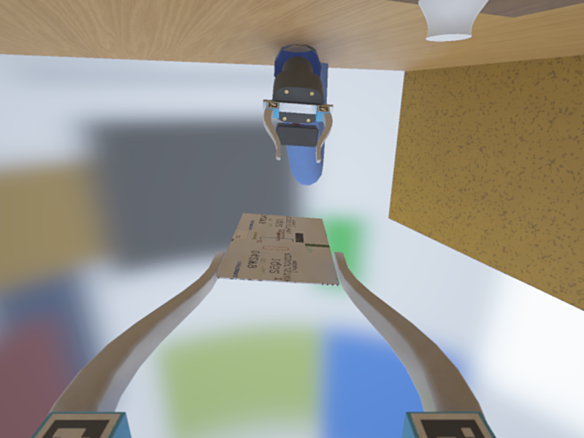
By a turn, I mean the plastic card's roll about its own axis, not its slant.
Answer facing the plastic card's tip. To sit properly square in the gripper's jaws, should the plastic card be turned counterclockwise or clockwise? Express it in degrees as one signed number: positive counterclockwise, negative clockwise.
-4

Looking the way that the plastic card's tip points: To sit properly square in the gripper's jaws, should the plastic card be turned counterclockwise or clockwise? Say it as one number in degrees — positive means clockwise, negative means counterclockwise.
-4

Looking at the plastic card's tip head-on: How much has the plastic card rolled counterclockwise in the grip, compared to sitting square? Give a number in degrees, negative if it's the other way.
4
